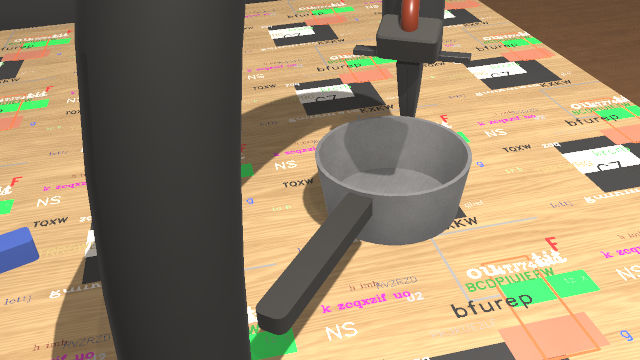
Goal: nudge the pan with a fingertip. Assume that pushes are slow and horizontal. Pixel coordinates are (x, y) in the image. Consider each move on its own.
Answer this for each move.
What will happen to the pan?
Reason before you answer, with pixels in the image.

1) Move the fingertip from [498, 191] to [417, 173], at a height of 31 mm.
Center of mass: [387, 190]
Looking along the push, its line passes 23 mm right of the center of mass.
Pushing on the right turns it counterclockwise.
Answer: It slides, and turns counterclockwise by about 15° (seen from above).

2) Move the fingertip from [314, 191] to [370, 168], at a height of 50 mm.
Center of mass: [387, 190]
Looking along the push, its line passes 2 mm left of the center of mass.
That leaves almost no lever to turn it.
Answer: It slides along with almost no turn.

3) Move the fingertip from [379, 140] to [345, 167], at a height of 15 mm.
Center of mass: [387, 190]
Looking along the push, its line passes 59 mm right of the center of mass.
Pushing on the right turns it counterclockwise.
Answer: It slides, and turns counterclockwise by about 25° (seen from above).
